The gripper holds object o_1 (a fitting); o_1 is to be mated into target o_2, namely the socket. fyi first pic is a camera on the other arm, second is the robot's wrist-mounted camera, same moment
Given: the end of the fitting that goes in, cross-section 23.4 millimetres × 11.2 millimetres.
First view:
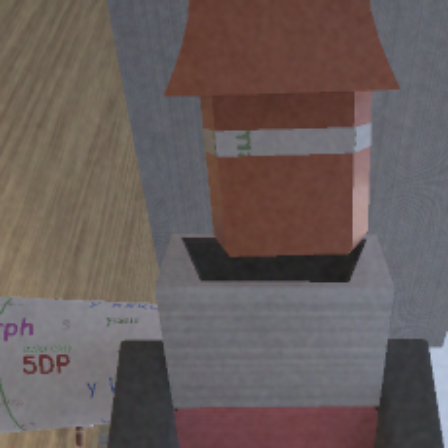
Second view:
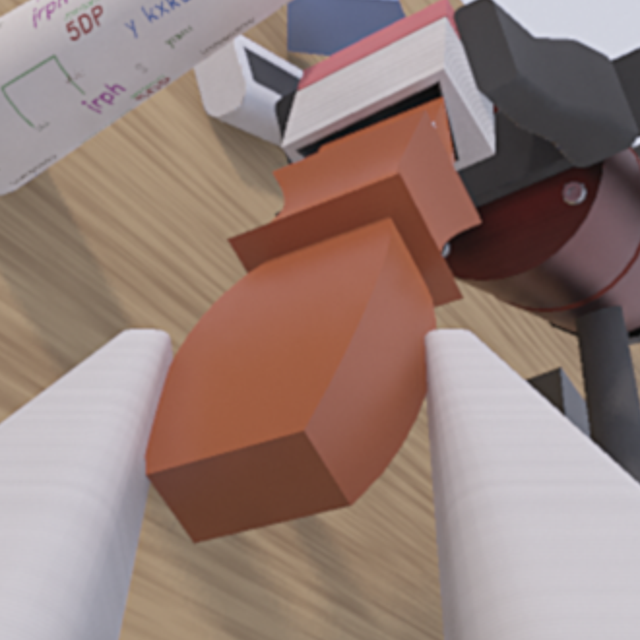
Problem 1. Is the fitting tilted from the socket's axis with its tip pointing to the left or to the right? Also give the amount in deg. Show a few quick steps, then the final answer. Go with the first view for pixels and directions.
Tip at (290, 246)
20 mm back along its center line: (284, 82)
If it were straight, that would be at (290, 85)
The difference has a component of 6.6 px to the left
At about 8.04 px/mm, that's 6.6 / 8.04 = 0.8 mm
Its rear end leans asin(0.8 / 20) = 2° that way, so its tip points to the right
So: right, 2°
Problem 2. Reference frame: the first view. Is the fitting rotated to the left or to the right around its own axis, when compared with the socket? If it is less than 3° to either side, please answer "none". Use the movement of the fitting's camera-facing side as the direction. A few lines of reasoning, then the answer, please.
Across its tip, its midline runs from (216, 248) to (364, 244)
Matched to the socket, that would run from (215, 249) to (363, 244)
So it's rolled about 2° to the left
So: none
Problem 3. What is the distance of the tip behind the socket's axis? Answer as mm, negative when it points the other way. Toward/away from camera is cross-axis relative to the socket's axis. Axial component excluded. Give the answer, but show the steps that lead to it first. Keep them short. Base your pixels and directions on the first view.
The first view: tip at (290, 246), socket at (275, 258)
The second view: tip at (396, 148), socket at (387, 150)
Let g be the gap along the axis, d the offset away from the first view's camera, and s the offset to the right in the first view
s ≈ 2.2 mm
In the first view it looks 1.6 mm out along the axis: 0.92 g + 0.39 d - 0.01 s = 1.6
In the second view it looks -0.5 mm out along the axis: 0.53 g - 0.7 d - 0.49 s = -0.5
Solving: g = 1.6 mm, d = 0.4 mm
So: 0.4
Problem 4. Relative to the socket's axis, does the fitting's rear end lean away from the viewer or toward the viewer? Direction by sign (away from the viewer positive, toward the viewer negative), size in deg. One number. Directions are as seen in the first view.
10
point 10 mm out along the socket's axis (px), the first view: (274, 186)
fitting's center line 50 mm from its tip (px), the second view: (328, 303)
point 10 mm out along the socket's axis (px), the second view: (383, 182)
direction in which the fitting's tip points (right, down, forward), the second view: [0.21, -0.47, 0.86]
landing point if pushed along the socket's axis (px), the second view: (397, 143)
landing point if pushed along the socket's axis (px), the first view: (290, 257)
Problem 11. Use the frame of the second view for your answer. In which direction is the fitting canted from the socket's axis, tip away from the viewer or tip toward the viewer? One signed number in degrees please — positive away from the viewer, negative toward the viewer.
7
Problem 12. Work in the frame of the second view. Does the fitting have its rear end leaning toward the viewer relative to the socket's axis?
yes
